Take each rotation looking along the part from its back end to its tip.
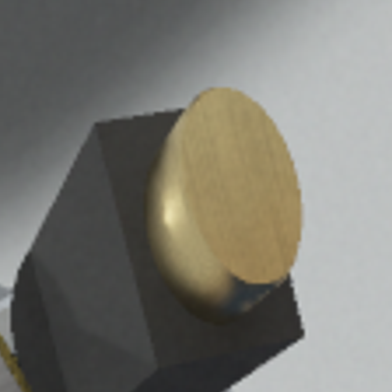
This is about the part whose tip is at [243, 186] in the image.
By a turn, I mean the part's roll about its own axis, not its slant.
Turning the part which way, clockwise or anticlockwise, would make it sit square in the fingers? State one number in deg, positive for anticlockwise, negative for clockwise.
-17
